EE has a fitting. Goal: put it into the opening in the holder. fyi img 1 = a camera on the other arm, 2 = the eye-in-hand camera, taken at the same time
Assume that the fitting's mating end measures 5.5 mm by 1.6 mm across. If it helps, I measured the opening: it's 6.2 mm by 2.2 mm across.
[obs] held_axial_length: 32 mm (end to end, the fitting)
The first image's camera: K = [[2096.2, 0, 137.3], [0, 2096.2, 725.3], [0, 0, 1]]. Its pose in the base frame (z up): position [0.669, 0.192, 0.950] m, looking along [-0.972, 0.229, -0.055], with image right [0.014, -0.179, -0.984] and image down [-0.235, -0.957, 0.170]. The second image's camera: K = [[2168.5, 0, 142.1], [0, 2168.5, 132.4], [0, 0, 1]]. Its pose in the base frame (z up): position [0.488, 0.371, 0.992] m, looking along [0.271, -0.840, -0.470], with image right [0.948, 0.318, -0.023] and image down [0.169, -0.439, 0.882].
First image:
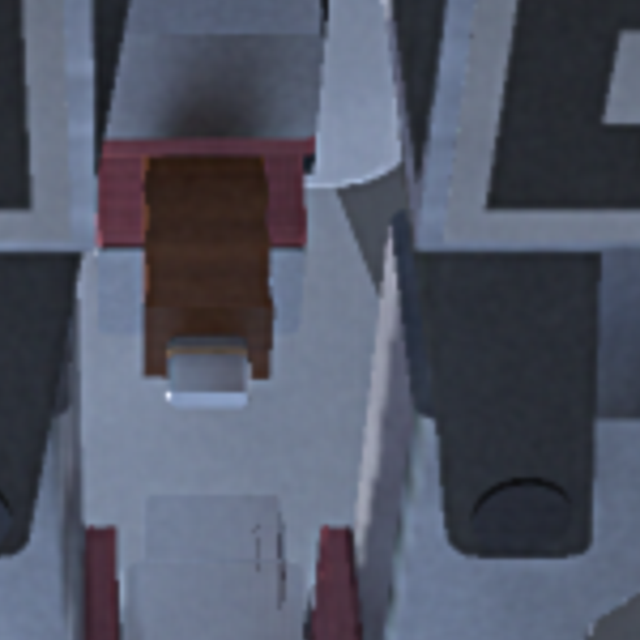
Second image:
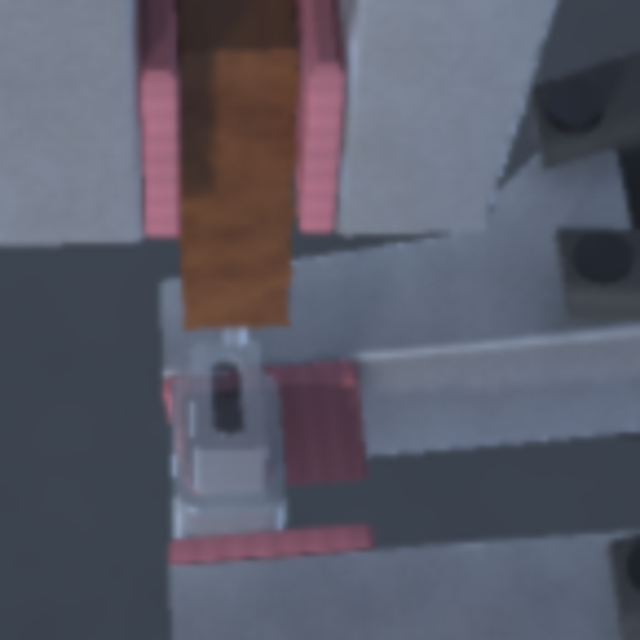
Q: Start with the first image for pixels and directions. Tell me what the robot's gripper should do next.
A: It's lined up and straight, so guide it straight in.
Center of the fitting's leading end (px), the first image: [208, 399]
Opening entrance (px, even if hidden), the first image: [211, 520]
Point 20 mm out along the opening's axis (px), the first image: [205, 299]
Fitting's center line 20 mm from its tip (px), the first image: [204, 196]
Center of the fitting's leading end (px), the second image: [233, 314]
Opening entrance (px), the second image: [228, 394]
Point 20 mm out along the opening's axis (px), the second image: [230, 231]
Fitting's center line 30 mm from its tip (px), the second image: [234, 21]
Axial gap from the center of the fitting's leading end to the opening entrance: 10.3 mm
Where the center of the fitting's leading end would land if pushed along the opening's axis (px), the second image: [231, 394]
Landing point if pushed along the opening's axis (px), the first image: [211, 517]
